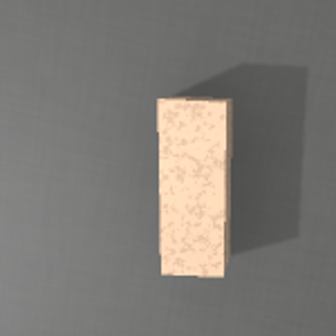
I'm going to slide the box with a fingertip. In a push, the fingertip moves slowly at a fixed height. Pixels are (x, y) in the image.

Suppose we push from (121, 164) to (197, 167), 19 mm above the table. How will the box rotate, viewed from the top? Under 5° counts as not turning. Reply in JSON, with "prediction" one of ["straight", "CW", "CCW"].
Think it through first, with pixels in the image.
In the image, it goes mostly right.
The center of mass is at (197, 185).
The push's line passes above the center of mass.
Pushing right, above the center of mass, turns it clockwise.
Answer: {"prediction": "CW"}
